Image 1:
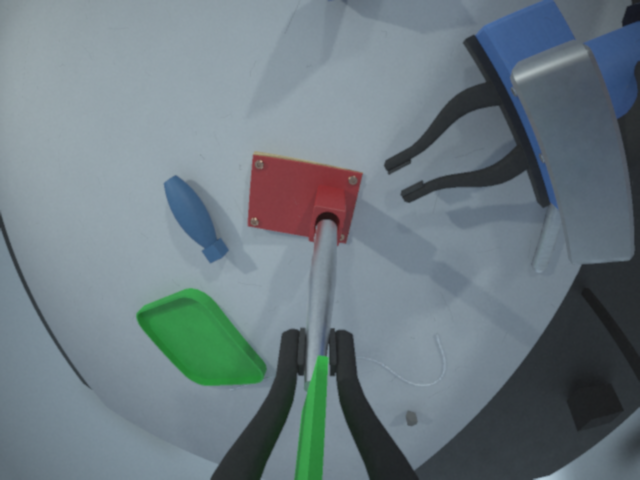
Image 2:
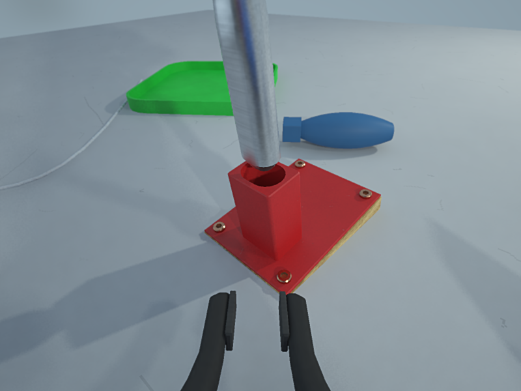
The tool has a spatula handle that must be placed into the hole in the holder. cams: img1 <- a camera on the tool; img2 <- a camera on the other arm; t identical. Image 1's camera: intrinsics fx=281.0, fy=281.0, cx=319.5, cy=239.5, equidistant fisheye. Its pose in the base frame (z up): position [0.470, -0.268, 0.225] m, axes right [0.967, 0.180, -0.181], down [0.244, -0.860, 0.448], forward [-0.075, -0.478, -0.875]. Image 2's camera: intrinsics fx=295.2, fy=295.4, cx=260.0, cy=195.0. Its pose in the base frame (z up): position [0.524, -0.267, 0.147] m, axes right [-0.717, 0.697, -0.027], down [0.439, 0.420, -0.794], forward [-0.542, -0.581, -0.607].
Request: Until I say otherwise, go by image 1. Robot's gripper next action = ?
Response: It's lined up and straight, so push it straight in.
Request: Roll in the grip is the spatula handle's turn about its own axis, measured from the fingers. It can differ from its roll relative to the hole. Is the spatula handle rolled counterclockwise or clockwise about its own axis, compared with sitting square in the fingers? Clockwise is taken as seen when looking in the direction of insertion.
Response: Clockwise
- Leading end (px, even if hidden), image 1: (325, 229)
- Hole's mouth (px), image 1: (326, 227)
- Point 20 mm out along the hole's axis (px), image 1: (325, 245)
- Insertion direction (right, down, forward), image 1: [0.05, -0.47, 0.88]
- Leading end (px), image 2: (262, 164)
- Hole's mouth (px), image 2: (262, 172)
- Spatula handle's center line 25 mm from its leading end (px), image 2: (252, 99)
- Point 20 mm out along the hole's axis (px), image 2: (255, 124)
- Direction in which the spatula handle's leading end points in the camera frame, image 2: [0.12, 0.73, 0.67]
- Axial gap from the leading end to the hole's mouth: 3.5 mm
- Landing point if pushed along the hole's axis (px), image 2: (263, 171)
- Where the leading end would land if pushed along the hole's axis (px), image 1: (326, 226)
